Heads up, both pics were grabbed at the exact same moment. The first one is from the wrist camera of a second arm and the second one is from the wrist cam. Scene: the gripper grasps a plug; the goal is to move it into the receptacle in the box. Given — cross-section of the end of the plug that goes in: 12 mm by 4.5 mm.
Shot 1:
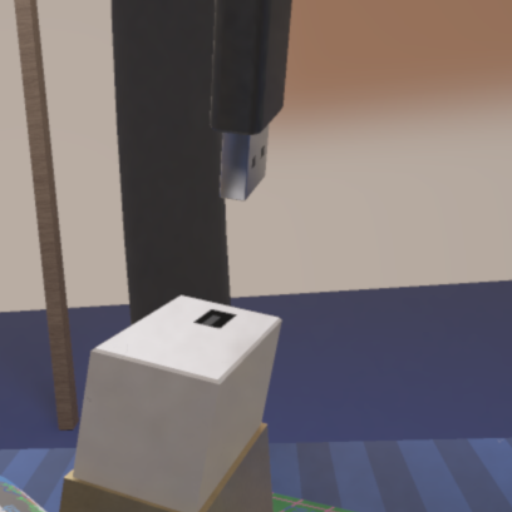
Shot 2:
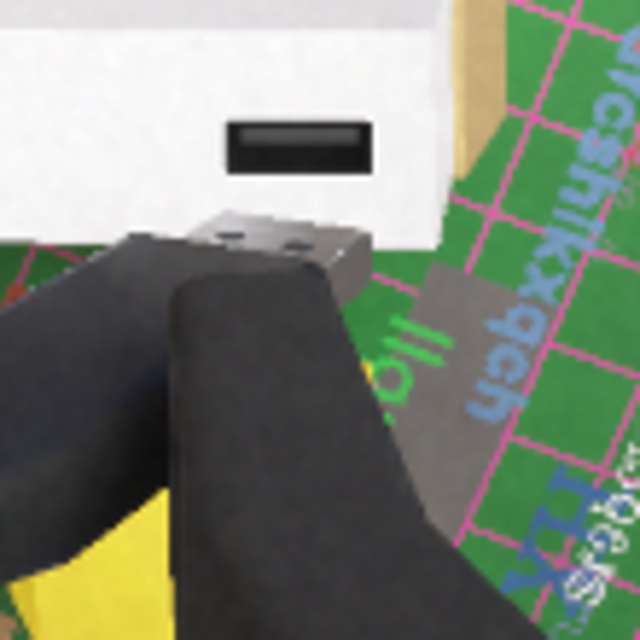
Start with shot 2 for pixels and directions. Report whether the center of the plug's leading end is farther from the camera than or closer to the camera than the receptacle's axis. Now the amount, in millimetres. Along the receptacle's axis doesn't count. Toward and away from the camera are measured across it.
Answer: Closer, 1.1 mm
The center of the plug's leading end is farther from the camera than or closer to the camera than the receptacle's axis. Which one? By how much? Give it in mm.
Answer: Closer, 1.1 mm
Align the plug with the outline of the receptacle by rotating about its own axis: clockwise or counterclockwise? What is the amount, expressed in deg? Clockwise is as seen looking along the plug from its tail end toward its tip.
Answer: Counterclockwise, 2 degrees
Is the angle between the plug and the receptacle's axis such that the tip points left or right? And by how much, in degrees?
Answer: Right, 17 degrees
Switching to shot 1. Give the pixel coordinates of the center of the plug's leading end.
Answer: (242, 187)
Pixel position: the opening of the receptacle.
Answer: (215, 318)
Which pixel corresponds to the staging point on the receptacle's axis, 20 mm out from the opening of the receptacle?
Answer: (236, 205)
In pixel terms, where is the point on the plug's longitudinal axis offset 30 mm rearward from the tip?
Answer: (254, 6)
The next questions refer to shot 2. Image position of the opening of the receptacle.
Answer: (297, 147)
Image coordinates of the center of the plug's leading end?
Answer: (296, 247)
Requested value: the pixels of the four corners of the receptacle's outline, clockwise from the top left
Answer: (222, 120), (371, 120), (372, 174), (224, 174)
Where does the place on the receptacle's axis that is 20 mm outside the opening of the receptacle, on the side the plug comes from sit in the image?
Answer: (262, 233)
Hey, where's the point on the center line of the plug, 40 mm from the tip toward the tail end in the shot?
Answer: (12, 441)
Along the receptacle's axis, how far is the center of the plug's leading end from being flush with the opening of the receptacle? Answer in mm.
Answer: 22.9 mm
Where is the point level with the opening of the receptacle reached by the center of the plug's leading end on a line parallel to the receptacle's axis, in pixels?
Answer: (333, 147)
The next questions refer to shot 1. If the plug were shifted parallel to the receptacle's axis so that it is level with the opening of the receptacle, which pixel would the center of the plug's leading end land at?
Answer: (219, 315)
